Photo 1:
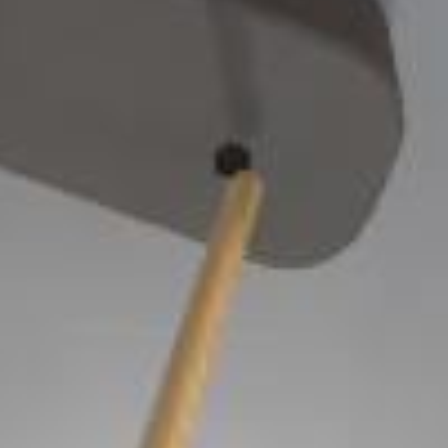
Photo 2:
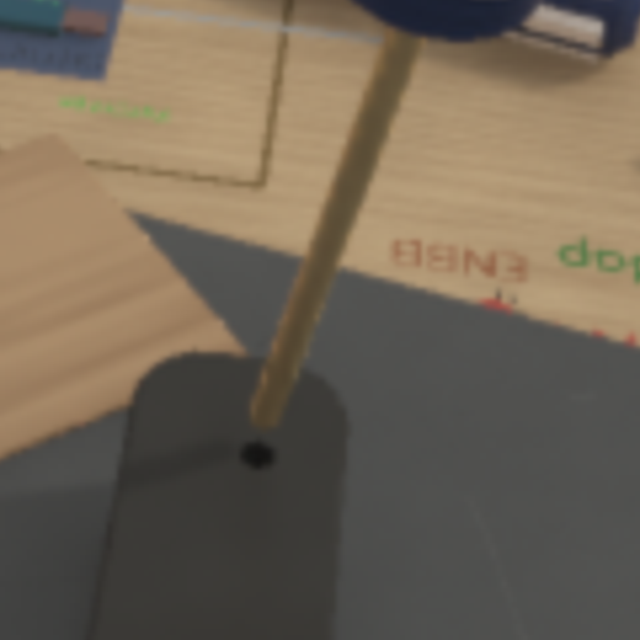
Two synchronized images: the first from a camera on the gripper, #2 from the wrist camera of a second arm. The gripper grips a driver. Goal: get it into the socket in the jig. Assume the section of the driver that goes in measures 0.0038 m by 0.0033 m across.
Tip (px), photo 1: (246, 184)
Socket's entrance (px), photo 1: (232, 160)
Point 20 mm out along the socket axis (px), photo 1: (235, 239)
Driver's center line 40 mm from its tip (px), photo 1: (183, 377)
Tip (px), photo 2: (263, 418)
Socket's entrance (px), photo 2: (257, 455)
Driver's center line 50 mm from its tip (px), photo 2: (361, 153)
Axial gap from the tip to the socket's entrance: 5 mm
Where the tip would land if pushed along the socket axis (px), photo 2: (259, 445)
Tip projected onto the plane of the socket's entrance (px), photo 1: (245, 166)
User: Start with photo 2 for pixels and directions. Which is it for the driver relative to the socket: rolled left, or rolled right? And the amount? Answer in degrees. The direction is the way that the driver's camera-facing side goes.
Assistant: Can't tell exactly from this view: probably between 15° left and 17° right. A closer look or another angle would help.
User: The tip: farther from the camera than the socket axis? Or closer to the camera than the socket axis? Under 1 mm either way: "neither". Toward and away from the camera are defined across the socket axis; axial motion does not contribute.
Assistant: Farther
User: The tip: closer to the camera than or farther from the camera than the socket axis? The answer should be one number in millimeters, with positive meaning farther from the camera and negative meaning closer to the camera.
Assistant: +2
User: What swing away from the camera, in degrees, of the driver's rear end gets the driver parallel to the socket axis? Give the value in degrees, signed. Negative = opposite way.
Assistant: +8
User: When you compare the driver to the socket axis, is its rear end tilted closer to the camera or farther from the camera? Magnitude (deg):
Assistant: Closer, 8°
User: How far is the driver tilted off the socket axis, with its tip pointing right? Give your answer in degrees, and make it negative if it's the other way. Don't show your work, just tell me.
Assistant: -7
